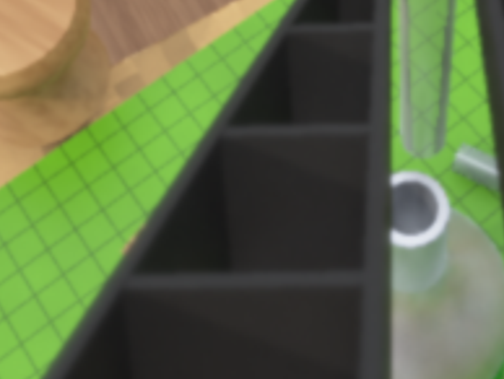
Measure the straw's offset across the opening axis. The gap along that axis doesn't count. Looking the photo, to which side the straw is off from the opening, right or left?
Right
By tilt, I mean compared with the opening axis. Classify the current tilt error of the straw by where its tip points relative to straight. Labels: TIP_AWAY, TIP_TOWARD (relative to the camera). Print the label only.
TIP_AWAY
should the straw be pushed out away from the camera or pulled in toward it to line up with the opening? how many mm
pulled in toward the camera, 13.1 mm
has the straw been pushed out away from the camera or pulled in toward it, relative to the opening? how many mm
pushed out away from the camera, 13.1 mm
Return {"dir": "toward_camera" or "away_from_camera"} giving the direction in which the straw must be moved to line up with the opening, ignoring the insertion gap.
{"dir": "toward_camera"}
